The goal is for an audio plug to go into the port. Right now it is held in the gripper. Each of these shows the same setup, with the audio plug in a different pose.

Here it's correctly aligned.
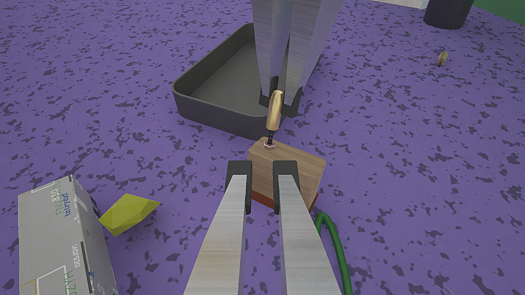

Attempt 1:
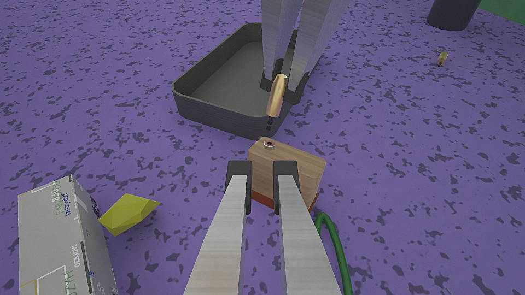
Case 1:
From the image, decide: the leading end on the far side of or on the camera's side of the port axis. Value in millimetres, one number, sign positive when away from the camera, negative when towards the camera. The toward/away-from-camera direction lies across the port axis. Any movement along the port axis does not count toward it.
-4.5
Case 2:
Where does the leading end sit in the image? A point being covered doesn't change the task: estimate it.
(268, 129)
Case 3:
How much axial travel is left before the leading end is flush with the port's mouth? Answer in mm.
14.5 mm

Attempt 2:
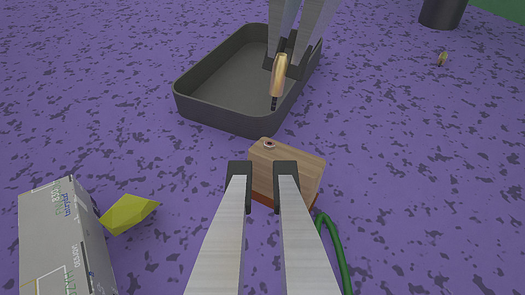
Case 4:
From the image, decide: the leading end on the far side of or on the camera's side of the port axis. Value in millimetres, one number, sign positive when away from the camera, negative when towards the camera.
4.0
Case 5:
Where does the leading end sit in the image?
(272, 110)
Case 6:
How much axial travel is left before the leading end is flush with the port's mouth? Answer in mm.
26.5 mm

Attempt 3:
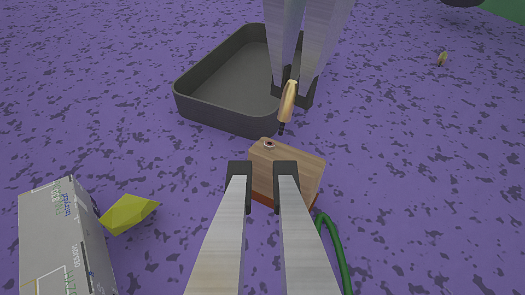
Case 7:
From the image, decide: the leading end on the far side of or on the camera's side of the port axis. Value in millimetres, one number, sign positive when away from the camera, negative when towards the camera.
-5.6
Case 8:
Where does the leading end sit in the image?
(280, 134)
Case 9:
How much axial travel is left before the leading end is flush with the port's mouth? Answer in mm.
12.4 mm

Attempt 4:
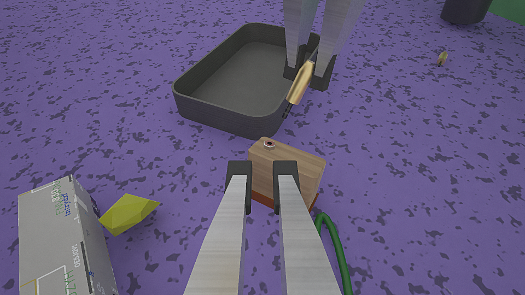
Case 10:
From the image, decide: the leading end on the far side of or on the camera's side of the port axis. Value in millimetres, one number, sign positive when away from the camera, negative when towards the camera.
-5.9
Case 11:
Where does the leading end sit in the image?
(283, 118)
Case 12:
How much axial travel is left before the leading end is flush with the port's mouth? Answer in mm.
26.7 mm

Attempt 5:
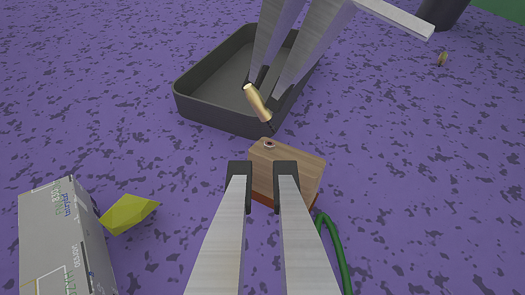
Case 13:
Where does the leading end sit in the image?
(274, 131)
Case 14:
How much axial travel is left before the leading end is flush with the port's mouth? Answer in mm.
11.0 mm
